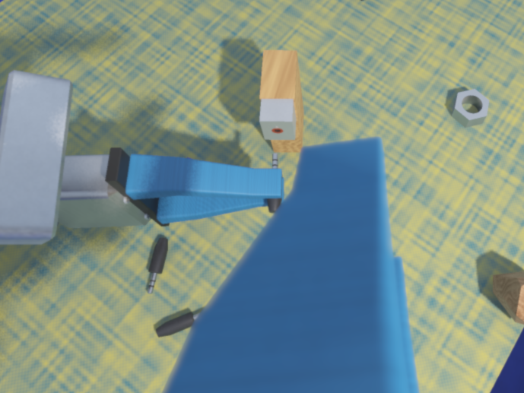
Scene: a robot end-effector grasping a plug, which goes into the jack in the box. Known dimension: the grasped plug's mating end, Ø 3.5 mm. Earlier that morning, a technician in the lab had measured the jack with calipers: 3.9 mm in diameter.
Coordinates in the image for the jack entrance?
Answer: [277, 130]
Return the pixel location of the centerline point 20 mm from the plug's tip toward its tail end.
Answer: [274, 184]
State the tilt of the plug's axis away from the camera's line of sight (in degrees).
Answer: 68
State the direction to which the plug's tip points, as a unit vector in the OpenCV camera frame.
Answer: [-0.05, -0.91, 0.41]
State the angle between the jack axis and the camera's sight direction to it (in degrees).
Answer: 64
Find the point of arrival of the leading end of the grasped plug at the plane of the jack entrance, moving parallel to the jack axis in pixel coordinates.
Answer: [276, 130]
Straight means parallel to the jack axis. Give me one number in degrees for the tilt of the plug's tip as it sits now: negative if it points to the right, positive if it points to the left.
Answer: +2°
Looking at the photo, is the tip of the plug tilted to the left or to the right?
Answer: To the left.
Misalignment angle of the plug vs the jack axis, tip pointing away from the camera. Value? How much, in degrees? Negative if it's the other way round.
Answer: -1
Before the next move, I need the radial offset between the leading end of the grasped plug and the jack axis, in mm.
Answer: 0.5
